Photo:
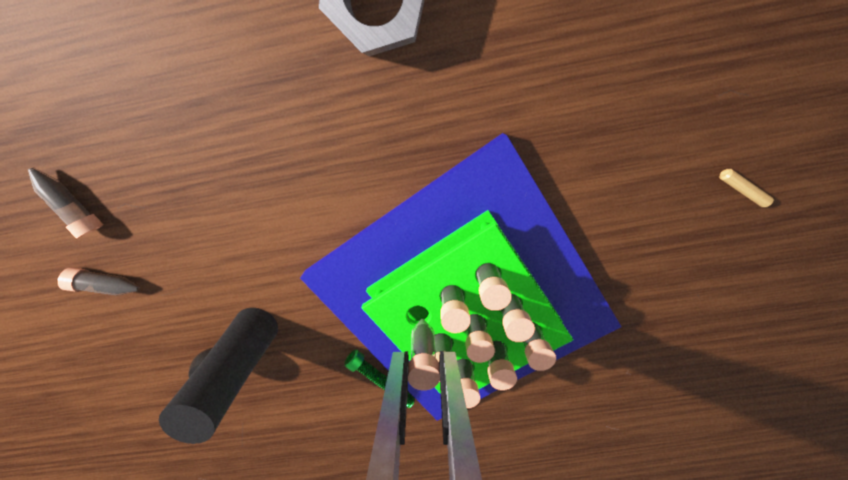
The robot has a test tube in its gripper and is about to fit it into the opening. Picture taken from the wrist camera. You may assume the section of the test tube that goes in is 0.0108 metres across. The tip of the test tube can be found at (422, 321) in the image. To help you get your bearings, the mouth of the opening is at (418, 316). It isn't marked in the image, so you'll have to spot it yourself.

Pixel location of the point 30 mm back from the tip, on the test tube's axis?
(423, 364)
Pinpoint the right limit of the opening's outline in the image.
(429, 316)
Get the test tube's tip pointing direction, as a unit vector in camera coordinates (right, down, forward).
[-0.02, -0.39, 0.92]
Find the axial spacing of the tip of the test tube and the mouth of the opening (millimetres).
7.6 mm
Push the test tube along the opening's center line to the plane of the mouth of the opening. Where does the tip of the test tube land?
(422, 312)
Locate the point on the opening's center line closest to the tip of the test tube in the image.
(418, 325)
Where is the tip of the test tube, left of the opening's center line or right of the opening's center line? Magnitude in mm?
Right, 2.3 mm
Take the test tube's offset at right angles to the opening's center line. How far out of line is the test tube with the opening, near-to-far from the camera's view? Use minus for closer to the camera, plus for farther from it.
-2.4 mm
